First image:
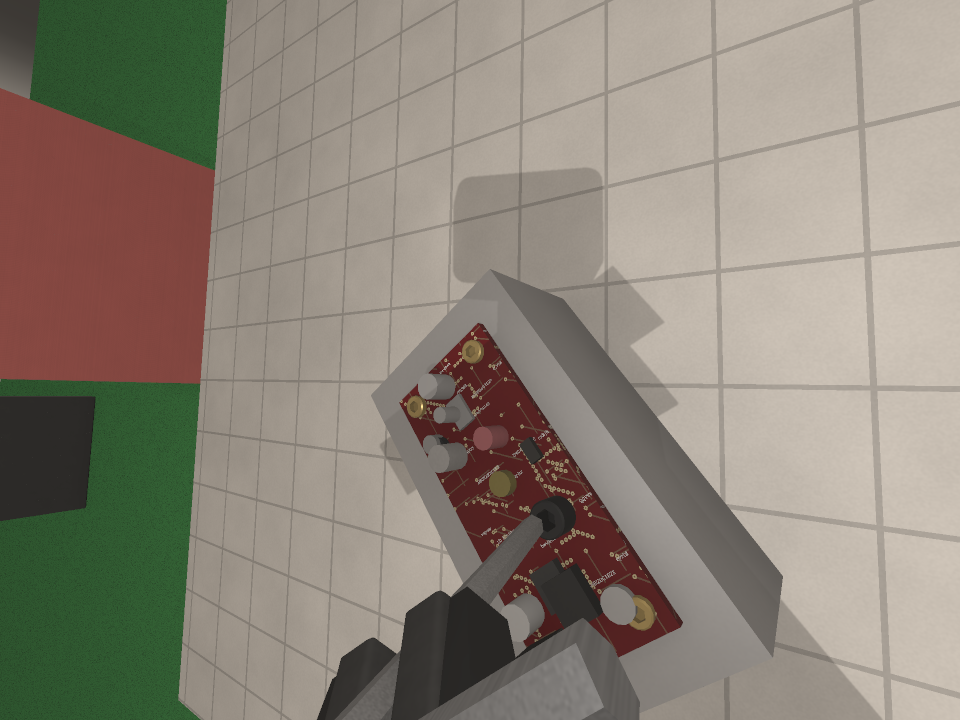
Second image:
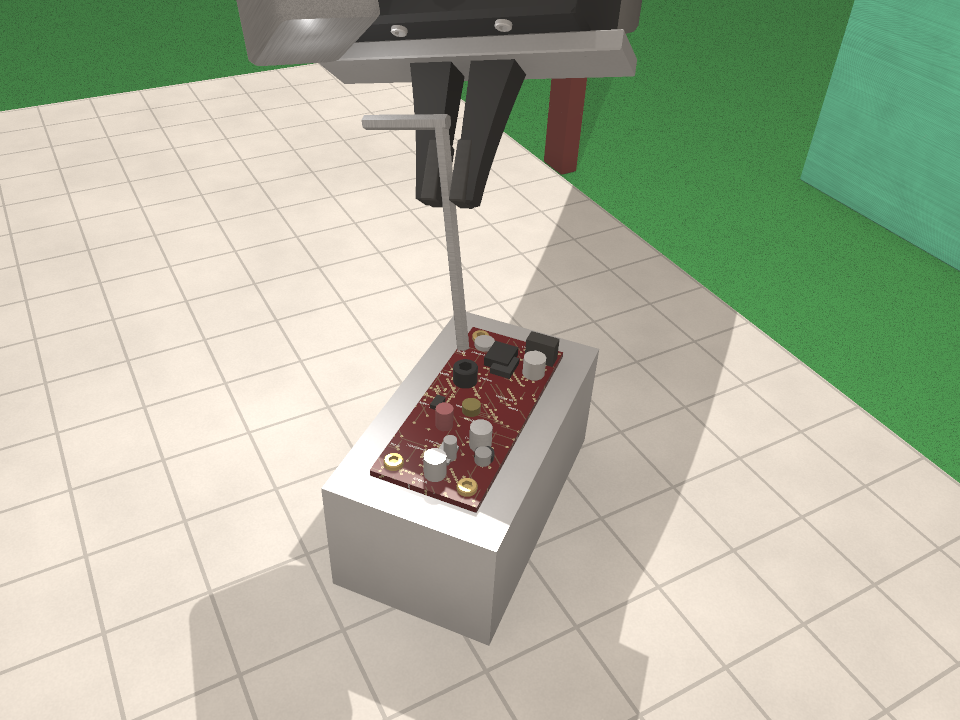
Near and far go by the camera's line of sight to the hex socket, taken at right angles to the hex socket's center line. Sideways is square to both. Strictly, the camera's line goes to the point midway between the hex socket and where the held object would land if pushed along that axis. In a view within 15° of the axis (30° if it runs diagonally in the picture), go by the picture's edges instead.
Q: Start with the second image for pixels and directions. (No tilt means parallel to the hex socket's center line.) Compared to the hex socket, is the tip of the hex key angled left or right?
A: Right.
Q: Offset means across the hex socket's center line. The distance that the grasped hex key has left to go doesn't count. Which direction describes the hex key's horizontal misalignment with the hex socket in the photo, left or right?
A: Left
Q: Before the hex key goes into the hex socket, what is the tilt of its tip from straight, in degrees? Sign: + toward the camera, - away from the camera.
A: +13.4°
